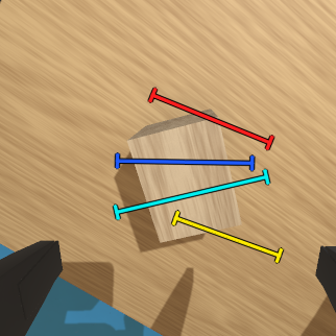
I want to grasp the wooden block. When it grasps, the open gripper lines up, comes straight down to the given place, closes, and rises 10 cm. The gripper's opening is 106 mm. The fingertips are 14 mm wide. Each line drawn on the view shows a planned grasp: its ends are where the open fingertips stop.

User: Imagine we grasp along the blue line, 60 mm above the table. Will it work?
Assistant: Yes
